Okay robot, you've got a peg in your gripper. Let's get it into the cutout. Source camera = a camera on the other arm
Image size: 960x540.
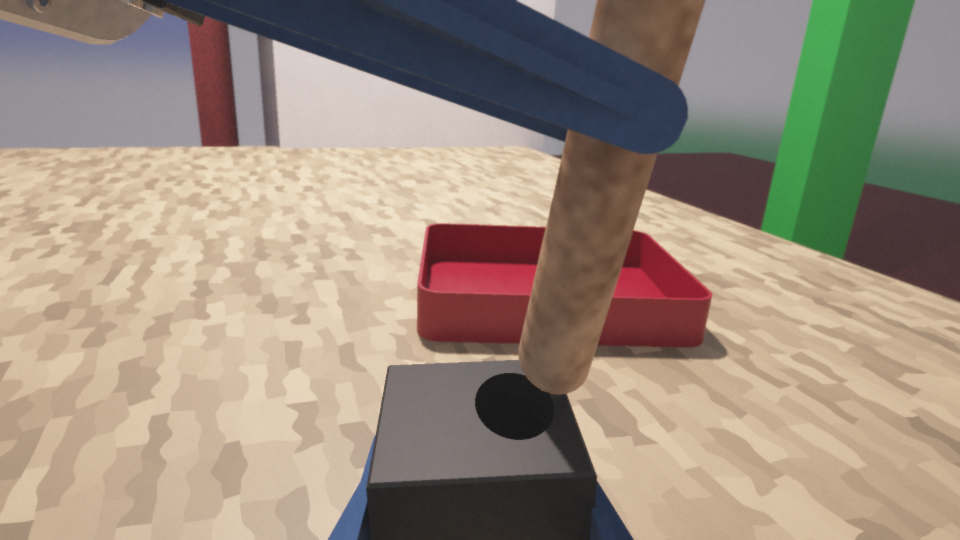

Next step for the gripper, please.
Tilt the peg's tail end 10 degrees left and 10 degrees to the far side, pivoting on its tip. Turn it 11 degrees counterclockwise, as seen from its tail end. Move the peg 8 mm left and 10 mm to the near side. Then push it straight in.
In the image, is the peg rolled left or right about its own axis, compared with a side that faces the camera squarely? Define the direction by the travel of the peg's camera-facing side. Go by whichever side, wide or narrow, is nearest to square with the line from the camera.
right
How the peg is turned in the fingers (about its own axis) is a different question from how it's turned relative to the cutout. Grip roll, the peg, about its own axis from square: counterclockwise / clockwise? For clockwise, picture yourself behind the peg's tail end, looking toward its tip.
clockwise
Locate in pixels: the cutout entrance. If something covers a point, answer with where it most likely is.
(514, 403)
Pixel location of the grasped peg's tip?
(552, 360)
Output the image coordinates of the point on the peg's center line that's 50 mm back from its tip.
(612, 138)
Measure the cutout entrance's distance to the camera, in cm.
12.2 cm
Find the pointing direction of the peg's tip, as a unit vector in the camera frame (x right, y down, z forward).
[-0.14, 0.85, 0.51]
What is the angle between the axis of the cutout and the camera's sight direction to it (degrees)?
57 degrees
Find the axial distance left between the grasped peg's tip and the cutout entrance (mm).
4 mm
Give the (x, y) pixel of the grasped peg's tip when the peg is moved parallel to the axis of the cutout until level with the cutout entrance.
(552, 378)
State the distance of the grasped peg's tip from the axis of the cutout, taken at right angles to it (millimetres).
13 mm
